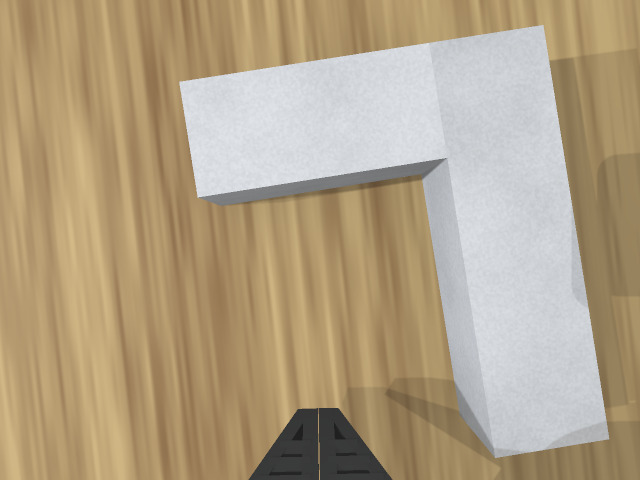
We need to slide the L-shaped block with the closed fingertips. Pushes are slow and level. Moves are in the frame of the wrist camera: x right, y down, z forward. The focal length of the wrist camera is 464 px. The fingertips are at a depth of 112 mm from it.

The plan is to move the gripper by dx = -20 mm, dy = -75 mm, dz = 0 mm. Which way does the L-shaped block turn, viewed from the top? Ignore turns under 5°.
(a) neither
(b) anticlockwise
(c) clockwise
c

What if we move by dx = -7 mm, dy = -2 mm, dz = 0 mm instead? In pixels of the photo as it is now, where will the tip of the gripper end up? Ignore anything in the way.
[289, 407]

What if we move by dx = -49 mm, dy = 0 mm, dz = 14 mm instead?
[136, 396]

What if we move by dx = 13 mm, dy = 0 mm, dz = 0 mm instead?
[372, 415]
